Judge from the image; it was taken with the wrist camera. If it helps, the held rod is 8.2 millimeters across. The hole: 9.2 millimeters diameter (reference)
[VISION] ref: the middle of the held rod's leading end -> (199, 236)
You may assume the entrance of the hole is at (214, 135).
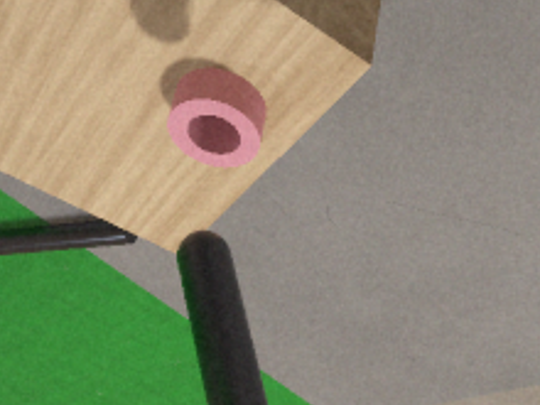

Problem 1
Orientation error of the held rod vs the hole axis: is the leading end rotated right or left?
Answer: left
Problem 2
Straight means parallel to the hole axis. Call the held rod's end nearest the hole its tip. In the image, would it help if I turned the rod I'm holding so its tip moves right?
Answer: Yes
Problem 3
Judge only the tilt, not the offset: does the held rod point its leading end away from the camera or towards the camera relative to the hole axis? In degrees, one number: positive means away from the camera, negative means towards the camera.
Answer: 7
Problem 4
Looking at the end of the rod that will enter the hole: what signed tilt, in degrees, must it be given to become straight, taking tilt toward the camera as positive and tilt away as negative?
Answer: 7°
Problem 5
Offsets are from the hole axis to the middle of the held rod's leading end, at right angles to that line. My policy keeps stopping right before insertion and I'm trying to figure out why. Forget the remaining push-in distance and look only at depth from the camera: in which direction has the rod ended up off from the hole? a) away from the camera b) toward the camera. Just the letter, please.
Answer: b
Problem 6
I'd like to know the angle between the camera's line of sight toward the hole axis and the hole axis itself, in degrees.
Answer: 49
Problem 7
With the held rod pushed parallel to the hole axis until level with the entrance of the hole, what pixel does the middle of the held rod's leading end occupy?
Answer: (228, 108)
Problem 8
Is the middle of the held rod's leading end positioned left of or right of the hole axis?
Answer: right
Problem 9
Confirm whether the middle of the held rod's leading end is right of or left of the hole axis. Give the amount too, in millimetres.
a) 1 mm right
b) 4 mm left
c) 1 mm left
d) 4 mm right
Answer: a
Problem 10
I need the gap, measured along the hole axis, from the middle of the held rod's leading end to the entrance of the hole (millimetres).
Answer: 26
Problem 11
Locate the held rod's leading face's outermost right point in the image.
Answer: (211, 236)
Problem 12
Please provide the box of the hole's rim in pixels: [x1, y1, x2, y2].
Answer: [187, 114, 240, 154]
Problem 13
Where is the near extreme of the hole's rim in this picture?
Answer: (218, 116)
